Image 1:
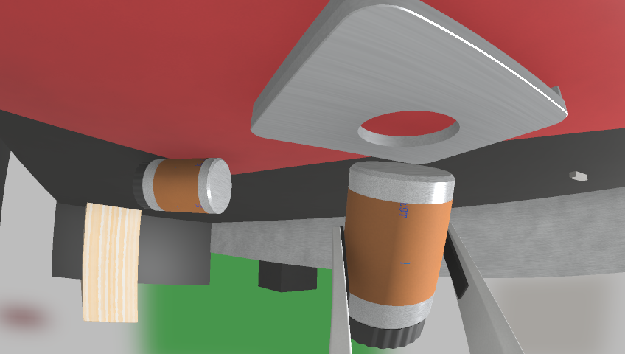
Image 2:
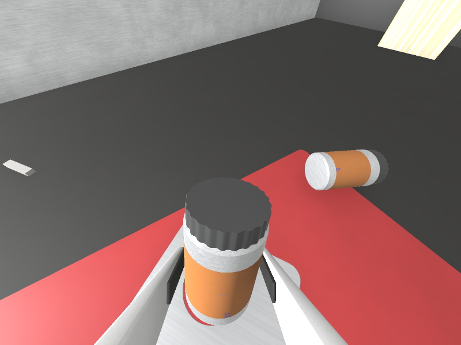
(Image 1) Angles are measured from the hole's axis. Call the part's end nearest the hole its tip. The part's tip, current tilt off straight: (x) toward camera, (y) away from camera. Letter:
x

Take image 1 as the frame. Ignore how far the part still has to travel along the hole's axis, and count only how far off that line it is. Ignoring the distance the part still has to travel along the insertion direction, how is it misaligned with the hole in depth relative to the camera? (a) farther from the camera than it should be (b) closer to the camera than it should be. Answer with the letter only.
b

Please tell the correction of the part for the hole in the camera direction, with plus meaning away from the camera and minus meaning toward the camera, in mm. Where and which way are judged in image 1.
+4 mm

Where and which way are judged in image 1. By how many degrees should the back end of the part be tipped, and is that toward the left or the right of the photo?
8°, toward the right.

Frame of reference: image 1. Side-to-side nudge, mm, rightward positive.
4 mm

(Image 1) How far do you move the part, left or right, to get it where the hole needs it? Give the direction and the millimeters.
4 mm right

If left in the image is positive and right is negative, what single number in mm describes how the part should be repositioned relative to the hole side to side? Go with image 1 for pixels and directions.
-4 mm
